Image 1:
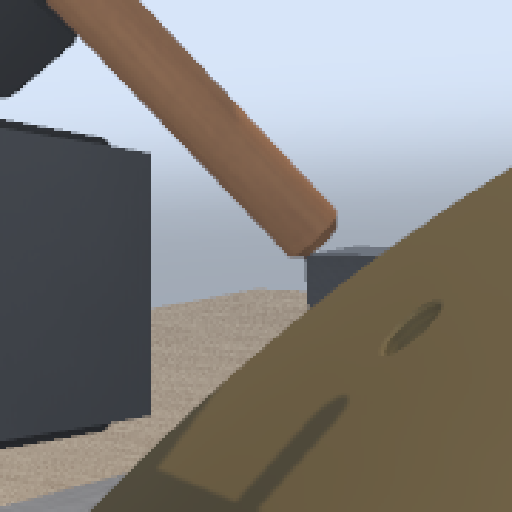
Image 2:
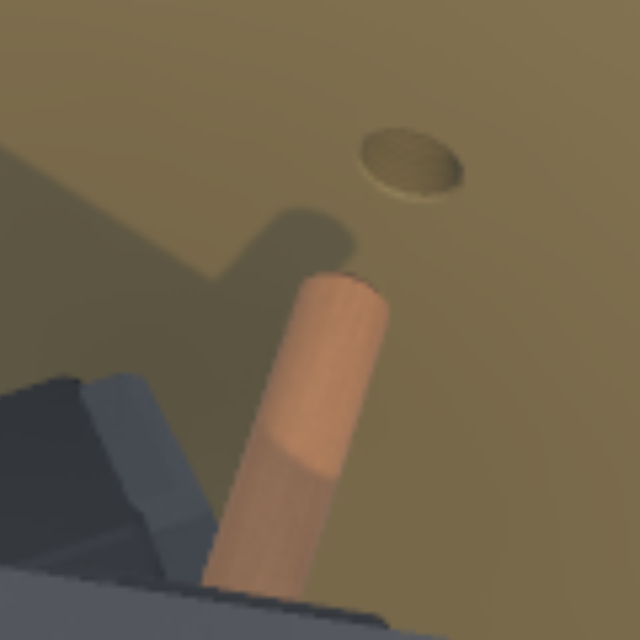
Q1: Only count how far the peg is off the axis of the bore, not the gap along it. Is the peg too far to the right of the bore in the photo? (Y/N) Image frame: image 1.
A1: N

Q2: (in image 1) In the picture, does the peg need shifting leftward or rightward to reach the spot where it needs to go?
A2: It needs shifting rightward.

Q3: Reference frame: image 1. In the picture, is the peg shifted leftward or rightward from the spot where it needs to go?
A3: It's shifted leftward.

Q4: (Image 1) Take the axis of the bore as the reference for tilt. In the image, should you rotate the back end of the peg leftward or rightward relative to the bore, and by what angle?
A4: Rightward, 2°

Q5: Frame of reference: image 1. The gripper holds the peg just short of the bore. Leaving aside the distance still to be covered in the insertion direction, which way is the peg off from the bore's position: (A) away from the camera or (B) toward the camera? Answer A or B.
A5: A
